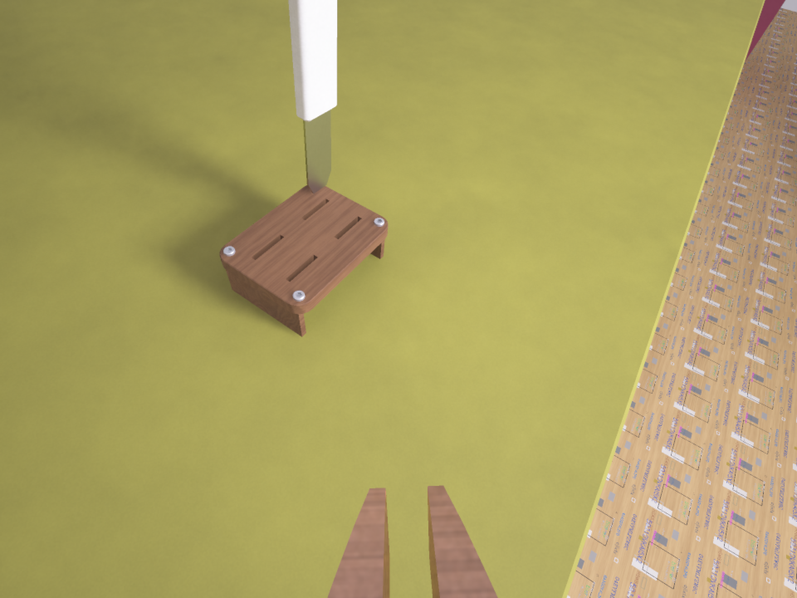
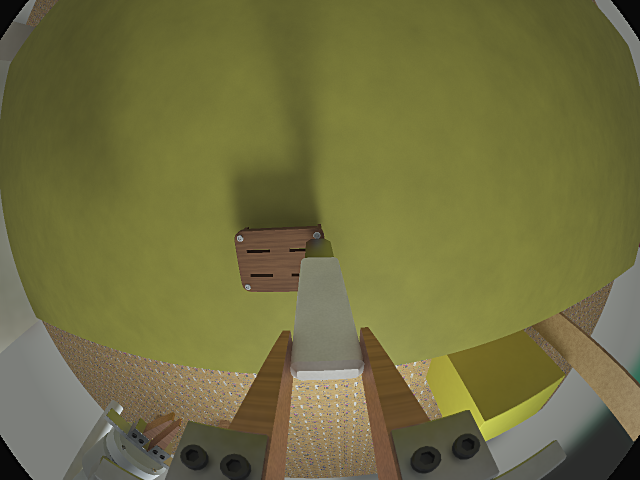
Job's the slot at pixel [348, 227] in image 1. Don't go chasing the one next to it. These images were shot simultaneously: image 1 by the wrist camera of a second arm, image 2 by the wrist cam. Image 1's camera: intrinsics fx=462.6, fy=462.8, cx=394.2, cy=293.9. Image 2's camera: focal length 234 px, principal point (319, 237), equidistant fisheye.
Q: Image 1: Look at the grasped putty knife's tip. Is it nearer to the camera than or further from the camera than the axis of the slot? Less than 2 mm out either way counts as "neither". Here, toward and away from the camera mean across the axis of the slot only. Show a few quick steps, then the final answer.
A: Image 1: tip at (319, 189), slot at (348, 227)
Image 2: tip at (318, 239), slot at (303, 274)
Let g be the gap along the axis, d the offset away from image 1's camera, and s the offset to the right in image 1
s ≈ -13.9 mm
In image 1 it looks 20.2 mm out along the axis: 0.72 g + 0.69 d + 0.03 s = 20.2
In image 2 it looks -28.1 mm out along the axis: 0.45 g - 0.7 d + 0.56 s = -28.1
Solving: g = 0.5 mm, d = 29.3 mm
So: further
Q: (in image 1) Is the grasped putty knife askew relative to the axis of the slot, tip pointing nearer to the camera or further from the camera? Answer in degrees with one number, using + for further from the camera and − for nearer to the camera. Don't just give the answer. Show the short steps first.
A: If it were straight, the grasped putty knife would be seen about 51° from end-on
It's seen about 51° from end-on
Its tail end leans 51 - 51 = 0°
So: 0
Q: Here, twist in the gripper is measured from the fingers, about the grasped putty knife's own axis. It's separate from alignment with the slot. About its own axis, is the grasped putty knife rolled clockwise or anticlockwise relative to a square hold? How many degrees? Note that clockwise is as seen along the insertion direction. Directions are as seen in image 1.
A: 2° clockwise
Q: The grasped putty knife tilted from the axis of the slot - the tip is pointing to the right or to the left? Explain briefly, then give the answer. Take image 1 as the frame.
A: Tip at (319, 189)
50 mm back along its center line: (316, 100)
If it were straight, that would be at (313, 101)
The difference has a component of 3.0 px to the right
At about 2.24 px/mm, that's 3.0 / 2.24 = 1.3 mm
Its tail end leans asin(1.3 / 50) = 1° that way, so its tip points to the left
So: left
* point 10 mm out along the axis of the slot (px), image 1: (348, 212)
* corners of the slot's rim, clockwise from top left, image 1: (333, 236), (357, 216), (362, 218), (338, 239)
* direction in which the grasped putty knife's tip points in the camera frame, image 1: [-0.10, 0.62, 0.78]
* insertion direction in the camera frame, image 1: [-0.07, 0.62, 0.78]
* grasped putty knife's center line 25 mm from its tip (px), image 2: (318, 251)
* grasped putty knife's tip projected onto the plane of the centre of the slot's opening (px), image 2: (318, 238)
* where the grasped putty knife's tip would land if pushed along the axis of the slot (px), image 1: (319, 189)
